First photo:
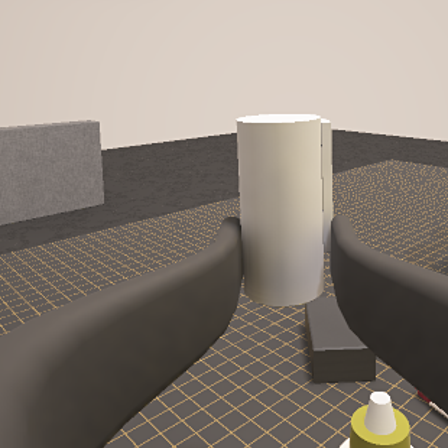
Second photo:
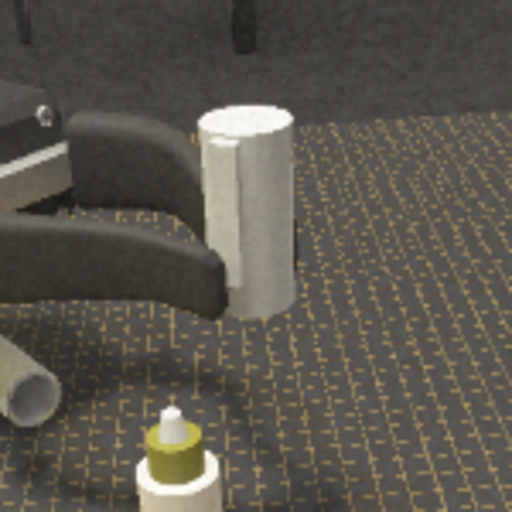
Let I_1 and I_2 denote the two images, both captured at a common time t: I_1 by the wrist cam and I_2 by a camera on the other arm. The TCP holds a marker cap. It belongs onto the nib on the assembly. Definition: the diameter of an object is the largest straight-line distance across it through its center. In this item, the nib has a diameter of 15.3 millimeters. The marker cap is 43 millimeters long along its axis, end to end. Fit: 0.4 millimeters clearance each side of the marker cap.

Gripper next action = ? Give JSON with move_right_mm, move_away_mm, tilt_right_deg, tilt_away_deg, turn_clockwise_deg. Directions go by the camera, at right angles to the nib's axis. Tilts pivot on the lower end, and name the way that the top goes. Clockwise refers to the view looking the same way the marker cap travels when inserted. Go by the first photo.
{"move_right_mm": 23.3, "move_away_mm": -6.5, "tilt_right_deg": 1, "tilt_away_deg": 0, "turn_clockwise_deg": 0}
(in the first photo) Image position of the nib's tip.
(380,397)
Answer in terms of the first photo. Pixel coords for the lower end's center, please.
(284,288)
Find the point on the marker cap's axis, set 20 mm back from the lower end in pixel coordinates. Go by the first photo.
(281,210)
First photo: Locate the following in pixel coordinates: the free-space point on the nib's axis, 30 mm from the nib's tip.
(381,277)
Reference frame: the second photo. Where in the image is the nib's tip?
(170,413)
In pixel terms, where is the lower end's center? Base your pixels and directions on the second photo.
(253,300)
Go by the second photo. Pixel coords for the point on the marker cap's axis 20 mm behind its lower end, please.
(249,220)
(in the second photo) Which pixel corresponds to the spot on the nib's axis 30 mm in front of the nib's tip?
(157,302)
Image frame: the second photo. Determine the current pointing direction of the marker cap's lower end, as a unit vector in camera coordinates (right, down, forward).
[0.05, 0.81, 0.59]
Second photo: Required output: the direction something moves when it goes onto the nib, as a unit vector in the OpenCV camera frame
[0.06, 0.80, 0.60]
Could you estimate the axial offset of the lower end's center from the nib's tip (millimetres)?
23.7
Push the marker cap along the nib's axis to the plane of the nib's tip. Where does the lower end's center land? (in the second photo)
(257,384)
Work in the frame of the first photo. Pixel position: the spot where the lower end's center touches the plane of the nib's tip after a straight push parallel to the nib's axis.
(285,376)
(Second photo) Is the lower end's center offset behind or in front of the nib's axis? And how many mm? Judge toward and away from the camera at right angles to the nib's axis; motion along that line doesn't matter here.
9.8 mm behind
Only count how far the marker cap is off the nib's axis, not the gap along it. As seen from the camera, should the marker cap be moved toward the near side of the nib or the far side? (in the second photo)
near
